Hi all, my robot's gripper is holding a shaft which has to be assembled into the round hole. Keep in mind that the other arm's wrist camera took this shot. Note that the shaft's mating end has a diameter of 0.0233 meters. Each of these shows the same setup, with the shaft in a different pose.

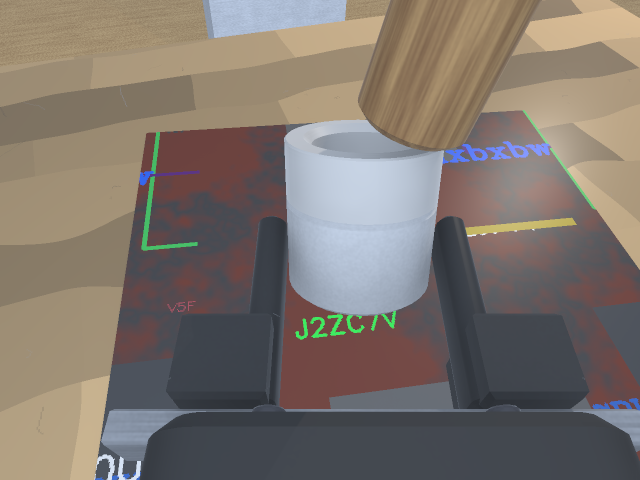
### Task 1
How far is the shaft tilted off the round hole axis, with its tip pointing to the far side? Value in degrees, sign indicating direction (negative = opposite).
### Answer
14

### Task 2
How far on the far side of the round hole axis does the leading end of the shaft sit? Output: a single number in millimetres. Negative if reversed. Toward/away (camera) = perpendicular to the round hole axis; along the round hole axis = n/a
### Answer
-7

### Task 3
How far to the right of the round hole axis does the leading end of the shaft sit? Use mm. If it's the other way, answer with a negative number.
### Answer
10

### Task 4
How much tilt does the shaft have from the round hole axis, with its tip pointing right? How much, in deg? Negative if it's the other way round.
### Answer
-17

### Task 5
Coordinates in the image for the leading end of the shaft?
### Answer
x=409, y=123

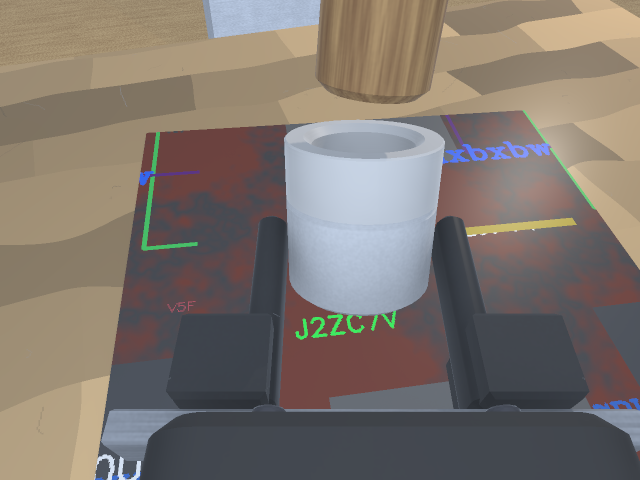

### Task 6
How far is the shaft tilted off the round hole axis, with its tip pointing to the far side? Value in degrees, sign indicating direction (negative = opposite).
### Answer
5

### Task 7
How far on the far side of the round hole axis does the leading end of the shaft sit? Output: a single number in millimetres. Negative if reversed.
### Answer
-5

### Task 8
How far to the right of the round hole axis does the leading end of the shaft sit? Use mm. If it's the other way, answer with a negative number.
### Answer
1

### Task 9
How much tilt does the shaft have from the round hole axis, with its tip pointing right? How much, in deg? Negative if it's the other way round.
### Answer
-5

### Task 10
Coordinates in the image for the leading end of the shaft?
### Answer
x=371, y=90

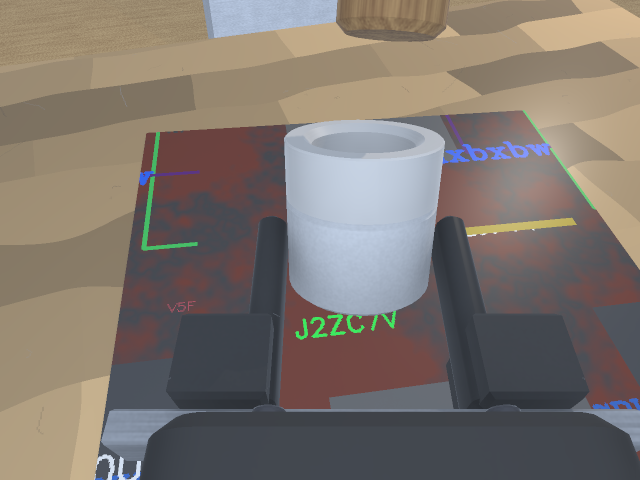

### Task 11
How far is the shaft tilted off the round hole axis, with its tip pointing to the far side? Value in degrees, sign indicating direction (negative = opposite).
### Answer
-9

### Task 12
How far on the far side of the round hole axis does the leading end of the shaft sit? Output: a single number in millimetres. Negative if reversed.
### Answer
6

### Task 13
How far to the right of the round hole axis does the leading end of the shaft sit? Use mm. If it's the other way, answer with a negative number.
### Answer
5

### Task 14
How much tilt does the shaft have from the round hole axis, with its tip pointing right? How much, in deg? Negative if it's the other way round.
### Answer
-3

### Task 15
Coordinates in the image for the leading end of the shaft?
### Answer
x=389, y=36

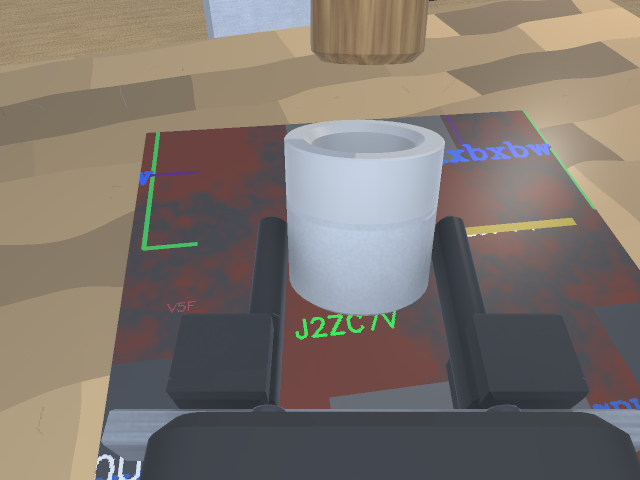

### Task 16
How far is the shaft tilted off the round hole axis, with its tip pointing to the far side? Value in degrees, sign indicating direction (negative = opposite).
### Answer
0

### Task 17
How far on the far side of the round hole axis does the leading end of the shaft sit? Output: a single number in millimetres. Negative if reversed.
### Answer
0

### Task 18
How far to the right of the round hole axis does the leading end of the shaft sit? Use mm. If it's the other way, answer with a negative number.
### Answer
0

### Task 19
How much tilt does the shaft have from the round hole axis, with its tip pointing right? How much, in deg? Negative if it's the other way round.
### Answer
0

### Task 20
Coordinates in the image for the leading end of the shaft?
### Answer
x=366, y=60

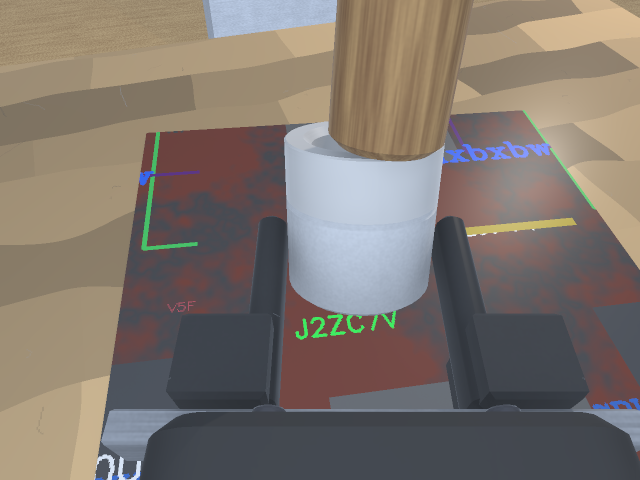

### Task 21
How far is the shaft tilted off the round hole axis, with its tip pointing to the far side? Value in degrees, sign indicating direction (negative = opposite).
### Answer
4

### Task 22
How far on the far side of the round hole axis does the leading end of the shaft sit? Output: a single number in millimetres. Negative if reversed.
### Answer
-10

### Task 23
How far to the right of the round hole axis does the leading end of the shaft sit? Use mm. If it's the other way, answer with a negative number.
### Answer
5

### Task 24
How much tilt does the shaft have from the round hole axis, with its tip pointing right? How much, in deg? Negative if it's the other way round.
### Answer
-4

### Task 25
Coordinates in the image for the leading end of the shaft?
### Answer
x=384, y=144

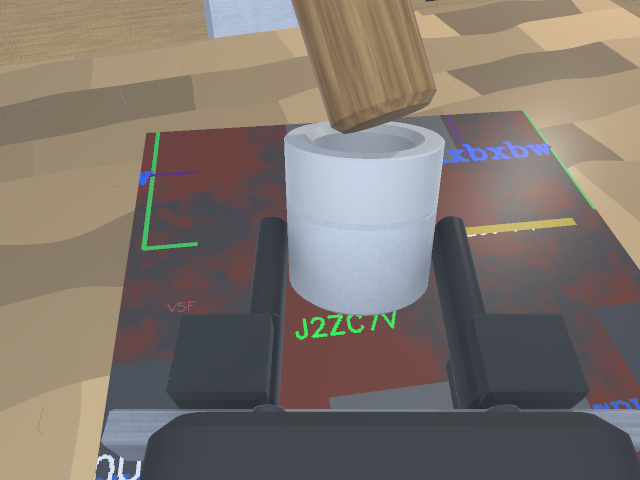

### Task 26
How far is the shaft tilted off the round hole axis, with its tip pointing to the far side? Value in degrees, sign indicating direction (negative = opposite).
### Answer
-18

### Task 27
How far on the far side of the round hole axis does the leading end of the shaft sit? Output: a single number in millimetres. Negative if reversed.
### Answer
-2

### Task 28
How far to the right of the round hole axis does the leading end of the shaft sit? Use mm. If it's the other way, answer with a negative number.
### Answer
5

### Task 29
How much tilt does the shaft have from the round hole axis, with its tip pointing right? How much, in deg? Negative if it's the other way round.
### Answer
20

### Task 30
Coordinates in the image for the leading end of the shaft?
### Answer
x=385, y=118

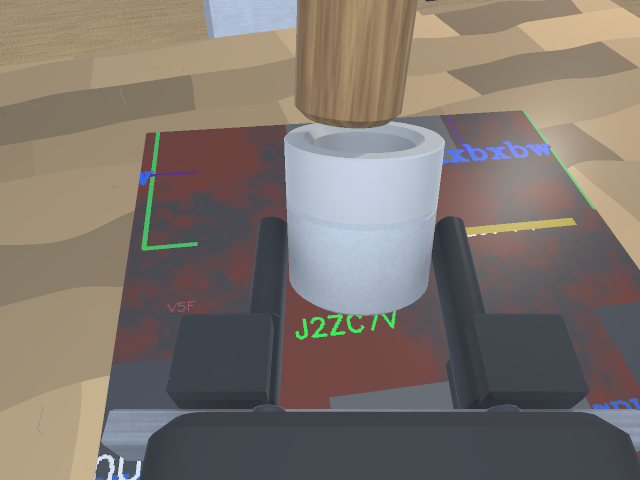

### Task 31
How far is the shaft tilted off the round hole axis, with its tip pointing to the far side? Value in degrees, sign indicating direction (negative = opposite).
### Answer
3

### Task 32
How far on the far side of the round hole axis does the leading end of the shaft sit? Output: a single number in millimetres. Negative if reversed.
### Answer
-1

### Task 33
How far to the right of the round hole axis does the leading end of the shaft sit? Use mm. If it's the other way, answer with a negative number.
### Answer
-4

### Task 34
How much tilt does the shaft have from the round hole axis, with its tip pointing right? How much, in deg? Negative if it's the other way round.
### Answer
-4

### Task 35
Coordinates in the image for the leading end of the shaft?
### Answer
x=347, y=115

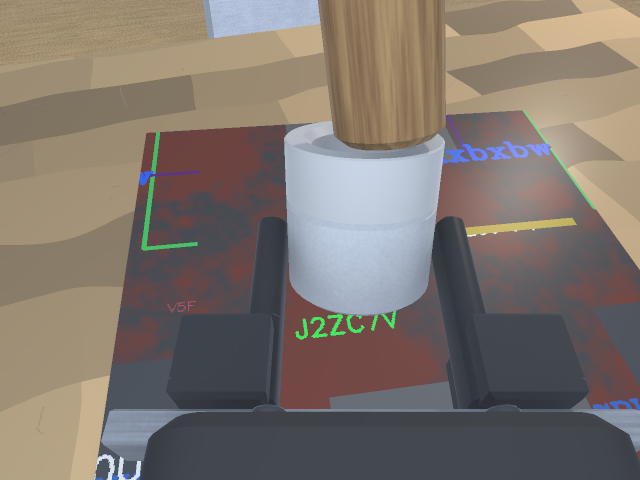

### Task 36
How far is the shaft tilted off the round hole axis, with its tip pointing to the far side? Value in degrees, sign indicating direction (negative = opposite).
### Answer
2

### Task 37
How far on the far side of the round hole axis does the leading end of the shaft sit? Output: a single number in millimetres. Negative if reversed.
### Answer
-5

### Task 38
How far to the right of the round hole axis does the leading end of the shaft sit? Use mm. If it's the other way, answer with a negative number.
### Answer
6

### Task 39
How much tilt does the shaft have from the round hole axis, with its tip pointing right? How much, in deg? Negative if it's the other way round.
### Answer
7

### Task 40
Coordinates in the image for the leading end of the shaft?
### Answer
x=389, y=136
